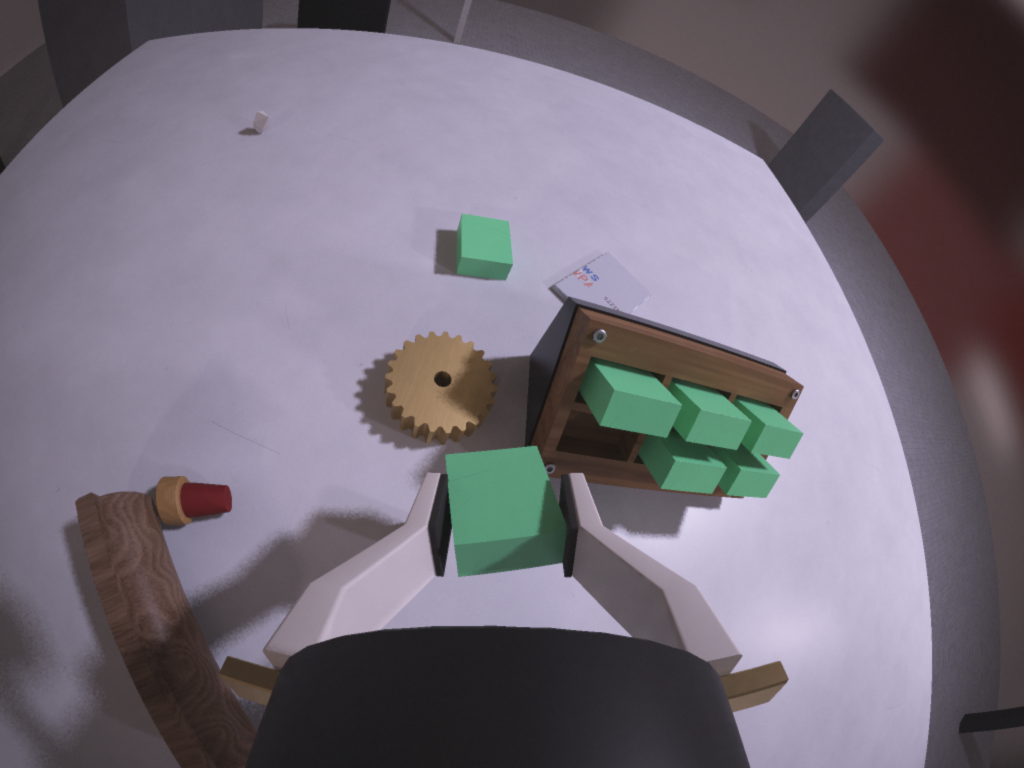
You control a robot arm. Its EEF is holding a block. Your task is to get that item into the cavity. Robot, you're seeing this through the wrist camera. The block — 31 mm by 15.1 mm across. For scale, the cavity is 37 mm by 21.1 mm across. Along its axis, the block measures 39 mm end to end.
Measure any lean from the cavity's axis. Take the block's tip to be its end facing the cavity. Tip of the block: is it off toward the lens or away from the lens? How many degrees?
Toward the lens, 5°
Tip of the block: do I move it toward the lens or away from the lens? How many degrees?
Away from the lens, 5°
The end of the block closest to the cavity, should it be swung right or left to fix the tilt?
It should be swung right.
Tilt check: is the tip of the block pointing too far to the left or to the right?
left
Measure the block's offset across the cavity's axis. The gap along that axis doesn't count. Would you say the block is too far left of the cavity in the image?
Yes
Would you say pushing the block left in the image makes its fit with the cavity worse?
Yes
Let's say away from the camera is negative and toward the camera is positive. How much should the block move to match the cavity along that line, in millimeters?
-30 mm
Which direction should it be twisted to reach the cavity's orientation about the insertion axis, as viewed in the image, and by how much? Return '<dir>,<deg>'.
clockwise,16
